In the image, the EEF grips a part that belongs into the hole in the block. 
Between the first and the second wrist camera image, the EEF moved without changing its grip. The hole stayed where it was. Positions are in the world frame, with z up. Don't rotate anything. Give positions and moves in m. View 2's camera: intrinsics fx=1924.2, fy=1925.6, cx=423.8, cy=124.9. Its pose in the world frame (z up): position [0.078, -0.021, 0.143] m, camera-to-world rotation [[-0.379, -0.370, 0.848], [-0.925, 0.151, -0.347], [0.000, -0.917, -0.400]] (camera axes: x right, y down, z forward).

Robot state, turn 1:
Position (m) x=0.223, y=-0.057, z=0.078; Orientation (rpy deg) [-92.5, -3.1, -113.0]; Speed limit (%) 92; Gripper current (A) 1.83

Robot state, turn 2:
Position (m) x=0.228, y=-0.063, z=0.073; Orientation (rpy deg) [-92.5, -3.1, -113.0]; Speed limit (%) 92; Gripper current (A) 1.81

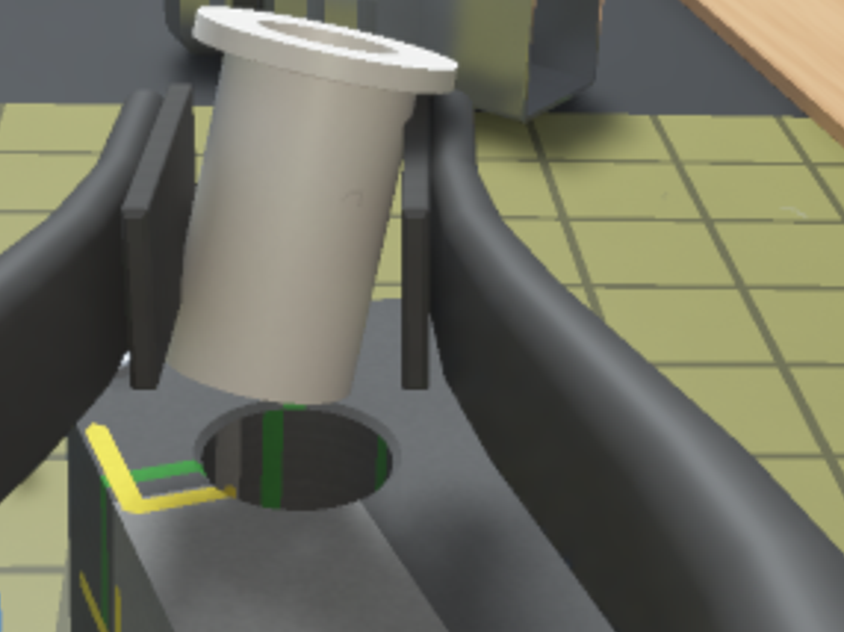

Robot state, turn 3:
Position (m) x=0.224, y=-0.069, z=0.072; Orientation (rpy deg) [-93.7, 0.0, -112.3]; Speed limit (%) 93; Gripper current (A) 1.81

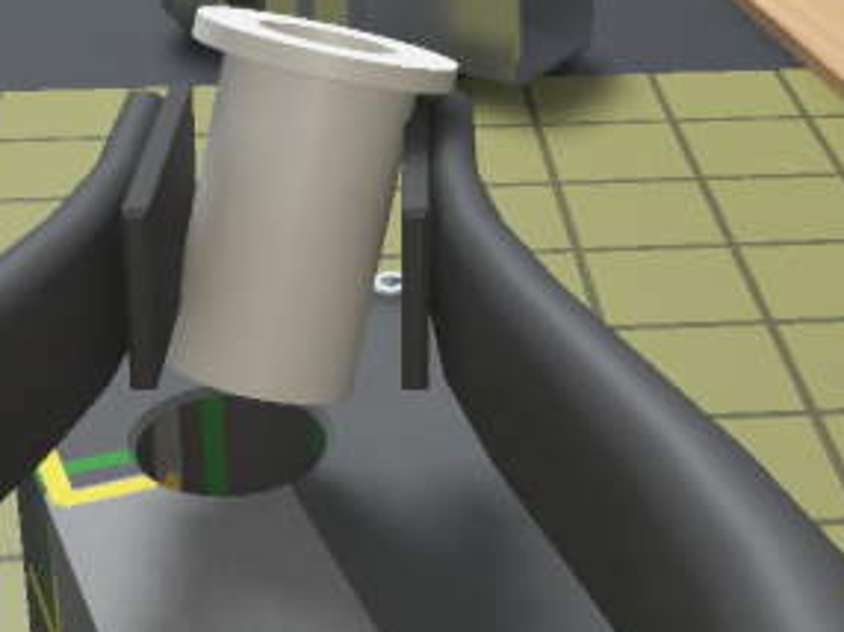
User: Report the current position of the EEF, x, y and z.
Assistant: x=0.224, y=-0.069, z=0.072
